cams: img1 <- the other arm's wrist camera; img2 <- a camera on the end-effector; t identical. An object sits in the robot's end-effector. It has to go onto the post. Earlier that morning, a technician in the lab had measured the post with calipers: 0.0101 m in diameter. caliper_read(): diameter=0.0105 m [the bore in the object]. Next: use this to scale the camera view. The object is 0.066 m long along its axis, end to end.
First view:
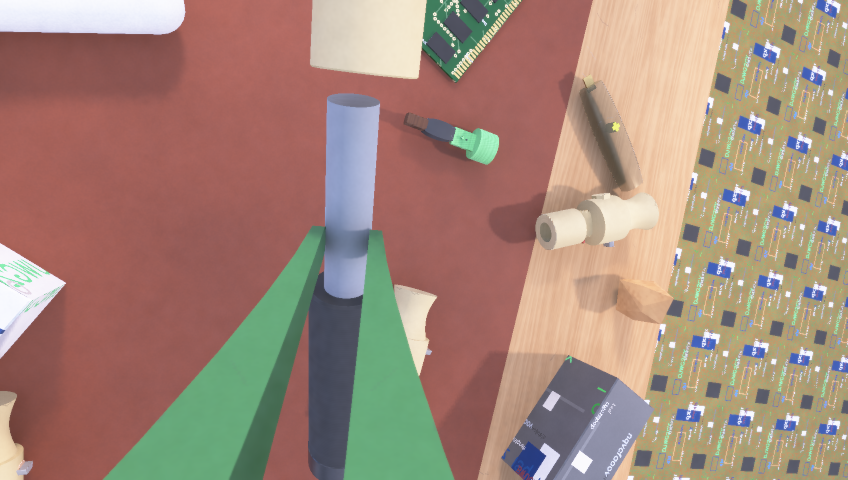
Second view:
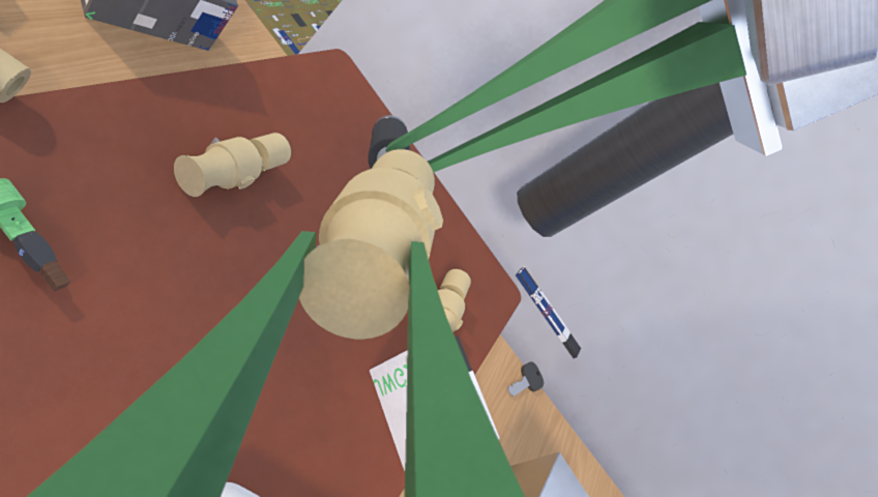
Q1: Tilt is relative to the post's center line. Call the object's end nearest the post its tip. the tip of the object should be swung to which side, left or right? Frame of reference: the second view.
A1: left
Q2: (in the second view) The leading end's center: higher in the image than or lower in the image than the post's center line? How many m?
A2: Higher, 0.004 m
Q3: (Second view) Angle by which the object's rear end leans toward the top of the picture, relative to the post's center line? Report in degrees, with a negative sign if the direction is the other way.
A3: -4
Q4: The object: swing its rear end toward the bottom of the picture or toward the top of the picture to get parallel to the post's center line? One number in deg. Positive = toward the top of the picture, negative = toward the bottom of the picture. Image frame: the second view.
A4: 4
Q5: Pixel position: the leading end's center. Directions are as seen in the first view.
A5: (364, 72)
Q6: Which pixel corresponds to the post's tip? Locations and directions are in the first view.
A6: (353, 100)
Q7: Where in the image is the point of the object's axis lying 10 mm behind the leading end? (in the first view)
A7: (369, 11)
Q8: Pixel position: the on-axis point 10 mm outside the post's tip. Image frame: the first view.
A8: (355, 45)
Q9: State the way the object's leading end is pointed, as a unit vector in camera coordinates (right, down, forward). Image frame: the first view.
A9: [-0.12, 0.94, 0.32]
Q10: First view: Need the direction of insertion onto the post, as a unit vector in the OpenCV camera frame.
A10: [-0.11, 0.87, 0.48]
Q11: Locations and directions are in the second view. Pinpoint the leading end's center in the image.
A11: (402, 180)
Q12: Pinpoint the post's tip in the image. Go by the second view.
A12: (390, 189)
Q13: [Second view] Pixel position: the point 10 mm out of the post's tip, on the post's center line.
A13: (390, 198)
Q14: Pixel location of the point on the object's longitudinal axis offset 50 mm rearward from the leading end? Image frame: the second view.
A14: (370, 253)
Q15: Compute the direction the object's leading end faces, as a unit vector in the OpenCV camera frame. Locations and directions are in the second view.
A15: [0.07, -0.43, 0.90]
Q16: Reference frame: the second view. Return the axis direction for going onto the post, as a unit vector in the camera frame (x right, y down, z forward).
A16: [-0.09, -0.37, 0.92]
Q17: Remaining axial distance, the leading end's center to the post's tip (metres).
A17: 0.006 m
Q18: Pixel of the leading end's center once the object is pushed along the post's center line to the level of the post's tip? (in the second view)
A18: (402, 175)
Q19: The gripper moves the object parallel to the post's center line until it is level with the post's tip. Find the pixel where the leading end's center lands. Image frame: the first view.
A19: (363, 108)
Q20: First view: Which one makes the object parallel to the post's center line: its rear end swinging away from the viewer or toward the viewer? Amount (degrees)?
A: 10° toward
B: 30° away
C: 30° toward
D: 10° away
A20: A
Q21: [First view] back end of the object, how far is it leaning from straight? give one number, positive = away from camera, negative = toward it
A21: +10°
